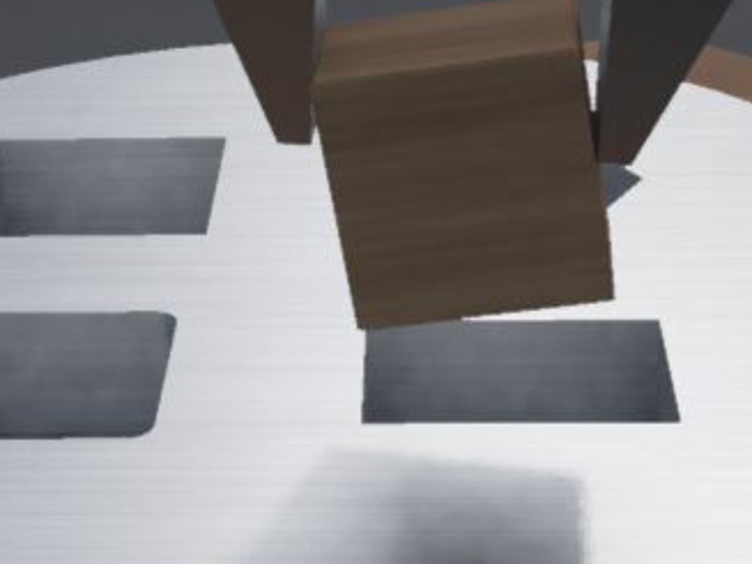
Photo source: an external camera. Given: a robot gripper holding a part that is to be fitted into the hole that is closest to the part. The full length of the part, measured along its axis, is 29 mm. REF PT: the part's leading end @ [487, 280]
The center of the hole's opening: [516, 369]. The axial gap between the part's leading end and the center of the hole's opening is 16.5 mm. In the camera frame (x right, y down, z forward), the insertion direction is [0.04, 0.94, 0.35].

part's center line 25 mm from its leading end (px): [451, 72]
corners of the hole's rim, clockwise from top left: [365, 320], [659, 318], [682, 422], [360, 424]
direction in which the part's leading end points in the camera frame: [0.18, 0.91, 0.36]
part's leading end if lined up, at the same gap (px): [515, 240]
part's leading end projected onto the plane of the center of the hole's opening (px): [487, 412]
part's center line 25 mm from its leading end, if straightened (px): [485, 68]
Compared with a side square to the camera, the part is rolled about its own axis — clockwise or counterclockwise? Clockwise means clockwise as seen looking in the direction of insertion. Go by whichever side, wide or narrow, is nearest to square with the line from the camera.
clockwise
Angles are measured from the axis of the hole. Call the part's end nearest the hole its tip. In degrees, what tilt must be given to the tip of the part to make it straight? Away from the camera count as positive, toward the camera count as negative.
-2°
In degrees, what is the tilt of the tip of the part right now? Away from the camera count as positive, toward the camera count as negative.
+2°
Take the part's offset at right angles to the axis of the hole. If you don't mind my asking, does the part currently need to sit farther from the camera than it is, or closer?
farther
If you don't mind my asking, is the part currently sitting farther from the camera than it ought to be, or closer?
closer
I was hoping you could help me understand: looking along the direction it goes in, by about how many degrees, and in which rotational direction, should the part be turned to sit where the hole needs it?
2° counterclockwise
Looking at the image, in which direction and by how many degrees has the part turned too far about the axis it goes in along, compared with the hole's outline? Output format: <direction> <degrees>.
clockwise 2
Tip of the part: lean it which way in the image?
Left
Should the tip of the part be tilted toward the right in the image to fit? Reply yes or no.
no
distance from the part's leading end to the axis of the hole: 10.8 mm
